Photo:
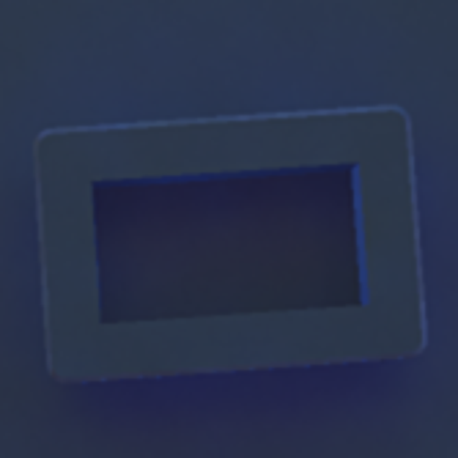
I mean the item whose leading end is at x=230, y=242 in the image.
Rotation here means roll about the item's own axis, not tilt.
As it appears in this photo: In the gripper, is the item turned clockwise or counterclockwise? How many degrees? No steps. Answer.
Clockwise, 17 degrees

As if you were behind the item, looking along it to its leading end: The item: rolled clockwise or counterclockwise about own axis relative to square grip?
Counterclockwise

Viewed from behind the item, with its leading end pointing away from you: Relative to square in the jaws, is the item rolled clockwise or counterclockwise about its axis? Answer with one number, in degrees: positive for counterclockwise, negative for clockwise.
17
